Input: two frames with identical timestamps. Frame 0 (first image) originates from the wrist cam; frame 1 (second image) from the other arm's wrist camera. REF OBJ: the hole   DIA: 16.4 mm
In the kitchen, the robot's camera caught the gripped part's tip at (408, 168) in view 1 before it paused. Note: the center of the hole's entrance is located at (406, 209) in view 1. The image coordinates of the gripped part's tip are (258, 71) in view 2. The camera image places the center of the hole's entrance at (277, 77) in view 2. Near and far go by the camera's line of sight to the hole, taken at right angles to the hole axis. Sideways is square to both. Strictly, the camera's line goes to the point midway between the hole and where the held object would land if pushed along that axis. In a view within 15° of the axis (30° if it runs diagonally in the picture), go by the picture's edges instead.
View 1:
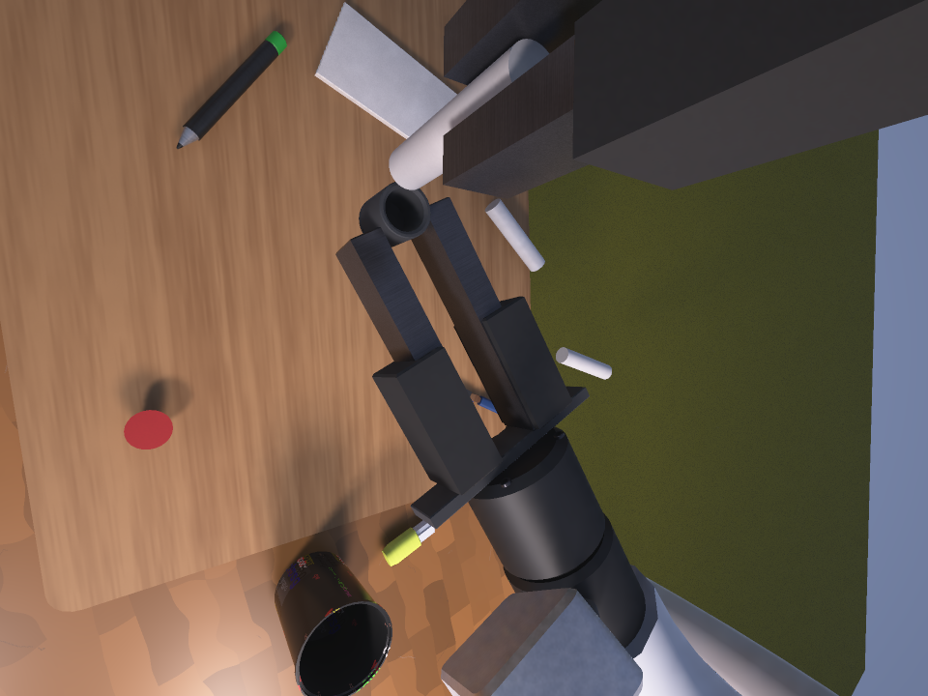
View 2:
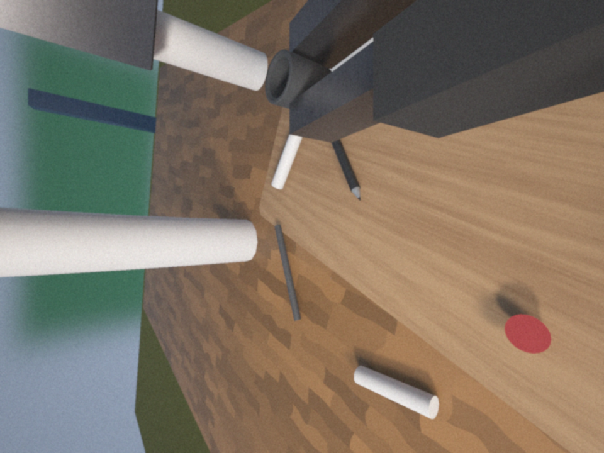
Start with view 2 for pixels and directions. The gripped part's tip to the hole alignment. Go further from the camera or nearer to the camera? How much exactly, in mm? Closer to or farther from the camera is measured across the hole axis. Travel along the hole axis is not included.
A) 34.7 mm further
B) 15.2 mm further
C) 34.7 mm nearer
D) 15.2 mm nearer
D
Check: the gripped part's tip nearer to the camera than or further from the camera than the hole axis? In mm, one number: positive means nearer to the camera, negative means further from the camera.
-15.2
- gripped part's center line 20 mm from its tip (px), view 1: (433, 149)
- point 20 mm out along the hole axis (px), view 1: (430, 195)
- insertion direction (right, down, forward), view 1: [-0.53, -0.03, 0.85]
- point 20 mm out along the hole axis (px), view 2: (232, 61)
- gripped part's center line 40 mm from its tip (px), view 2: (164, 38)
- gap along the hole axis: 1.6 mm
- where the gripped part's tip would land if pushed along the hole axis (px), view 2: (262, 73)
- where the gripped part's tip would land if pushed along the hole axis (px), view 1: (406, 169)
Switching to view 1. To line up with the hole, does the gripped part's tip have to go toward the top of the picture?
no
